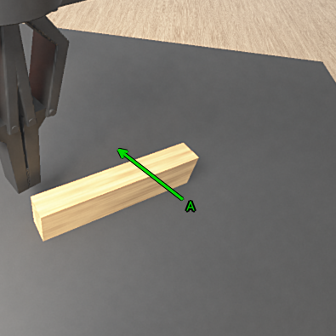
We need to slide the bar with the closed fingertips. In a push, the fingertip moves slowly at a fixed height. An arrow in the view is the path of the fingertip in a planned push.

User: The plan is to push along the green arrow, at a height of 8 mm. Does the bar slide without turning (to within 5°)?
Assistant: No
